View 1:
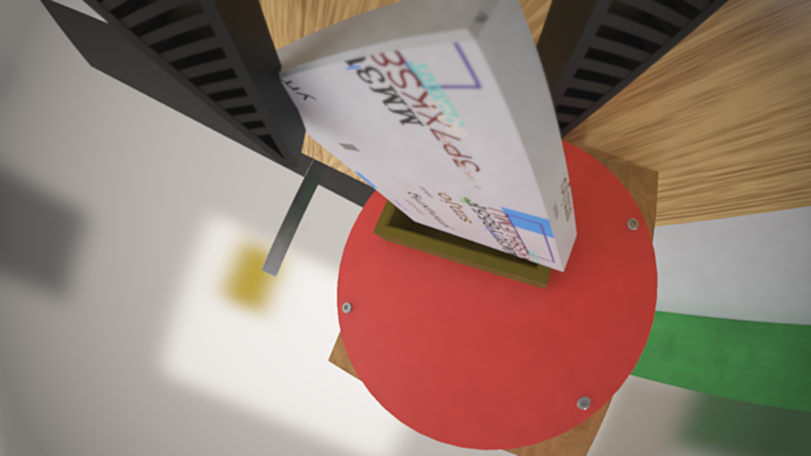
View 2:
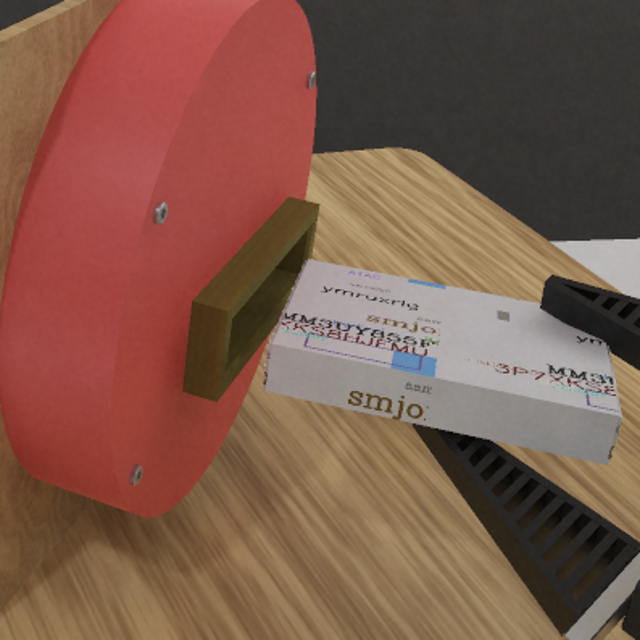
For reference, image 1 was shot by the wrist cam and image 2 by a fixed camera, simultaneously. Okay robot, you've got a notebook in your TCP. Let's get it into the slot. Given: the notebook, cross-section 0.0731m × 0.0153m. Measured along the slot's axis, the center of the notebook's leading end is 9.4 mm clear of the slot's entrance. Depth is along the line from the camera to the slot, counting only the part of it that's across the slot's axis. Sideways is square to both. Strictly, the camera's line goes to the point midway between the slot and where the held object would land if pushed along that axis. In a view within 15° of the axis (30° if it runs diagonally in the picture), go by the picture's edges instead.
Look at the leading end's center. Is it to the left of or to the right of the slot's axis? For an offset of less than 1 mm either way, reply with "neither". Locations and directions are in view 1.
right
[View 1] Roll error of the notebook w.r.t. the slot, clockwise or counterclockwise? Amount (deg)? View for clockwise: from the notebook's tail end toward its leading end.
clockwise, 6 degrees
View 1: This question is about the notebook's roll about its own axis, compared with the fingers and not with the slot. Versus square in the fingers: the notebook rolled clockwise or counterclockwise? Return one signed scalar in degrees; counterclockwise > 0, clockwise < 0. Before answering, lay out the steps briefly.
Across its leading end, its midline runs from [482, 242] to [494, 214]
Square in the fingers, that would run from [490, 242] to [486, 214]
So it's rolled about 32° clockwise
Answer: -32
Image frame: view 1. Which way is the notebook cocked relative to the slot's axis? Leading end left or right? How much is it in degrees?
right, 6 degrees
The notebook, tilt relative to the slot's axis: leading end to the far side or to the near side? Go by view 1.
near side
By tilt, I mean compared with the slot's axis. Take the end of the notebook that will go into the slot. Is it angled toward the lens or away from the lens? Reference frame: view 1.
Toward the lens
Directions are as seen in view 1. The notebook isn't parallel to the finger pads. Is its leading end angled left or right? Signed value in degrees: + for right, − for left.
31
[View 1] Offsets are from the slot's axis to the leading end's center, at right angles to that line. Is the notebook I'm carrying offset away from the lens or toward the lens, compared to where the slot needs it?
It's offset toward the lens.
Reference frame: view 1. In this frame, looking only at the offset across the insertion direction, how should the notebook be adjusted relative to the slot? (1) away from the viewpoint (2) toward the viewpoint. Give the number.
1
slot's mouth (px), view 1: [462, 224]
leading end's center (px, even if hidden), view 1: [488, 228]
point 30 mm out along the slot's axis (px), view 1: [443, 195]
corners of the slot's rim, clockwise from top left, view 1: [401, 190], [548, 224], [536, 266], [386, 224]
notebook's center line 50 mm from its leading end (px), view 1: [436, 162]
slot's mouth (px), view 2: [272, 296]
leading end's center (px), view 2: [284, 319]
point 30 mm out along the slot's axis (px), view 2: [360, 320]
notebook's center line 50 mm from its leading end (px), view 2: [445, 351]
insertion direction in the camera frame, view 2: [-0.90, -0.25, 0.35]
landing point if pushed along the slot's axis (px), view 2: [256, 311]
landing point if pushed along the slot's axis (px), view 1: [491, 235]
